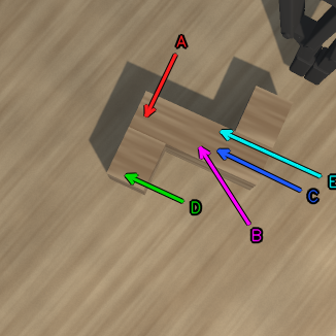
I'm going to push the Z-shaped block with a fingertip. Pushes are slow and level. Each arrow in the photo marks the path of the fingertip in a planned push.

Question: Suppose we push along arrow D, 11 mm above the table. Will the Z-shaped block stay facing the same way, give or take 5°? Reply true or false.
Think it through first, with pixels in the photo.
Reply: The push goes from (182, 201) to (126, 175).
In the photo, it goes mostly left.
The center of mass is at (199, 141).
The push's line passes below the center of mass.
Pushing left, below the center of mass, turns it clockwise.
Answer: false
